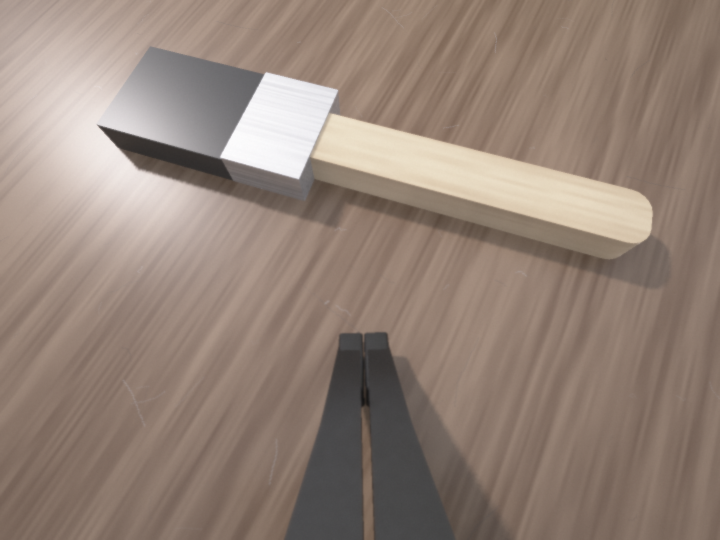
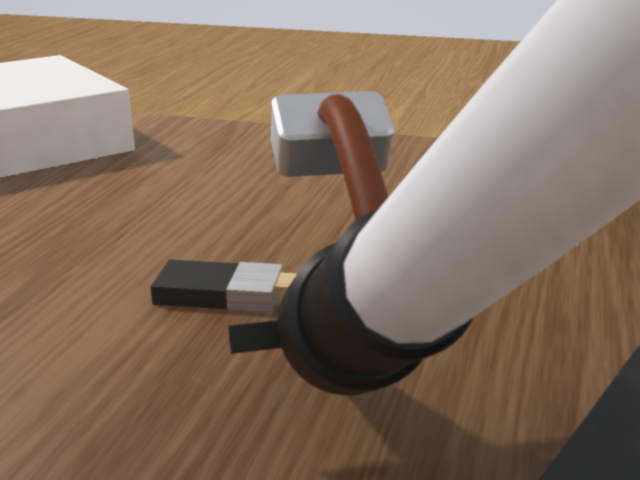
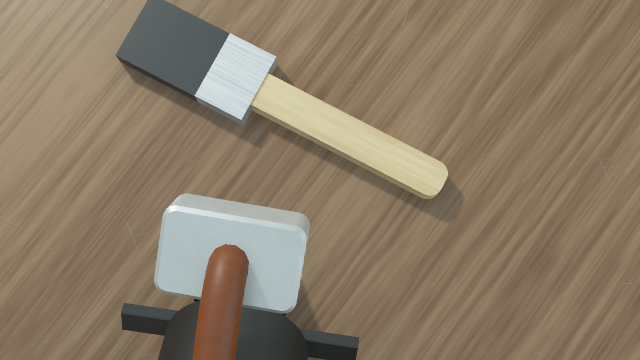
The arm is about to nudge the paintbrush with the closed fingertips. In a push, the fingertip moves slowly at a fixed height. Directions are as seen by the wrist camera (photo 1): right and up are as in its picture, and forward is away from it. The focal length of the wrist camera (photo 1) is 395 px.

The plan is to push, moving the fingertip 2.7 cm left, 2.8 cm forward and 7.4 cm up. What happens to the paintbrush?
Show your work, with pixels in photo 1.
The push goes from (363, 341) to (284, 115).
In photo 1, it goes mostly up.
The center of mass is at (328, 148).
The push's line passes left of the center of mass.
Pushing up, left of the center of mass, turns it clockwise.
Answer: It slides, and turns clockwise by about 15° (seen from above).

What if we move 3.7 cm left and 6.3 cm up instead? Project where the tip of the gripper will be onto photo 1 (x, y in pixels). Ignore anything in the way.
(232, 114)

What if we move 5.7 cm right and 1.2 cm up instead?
(568, 297)
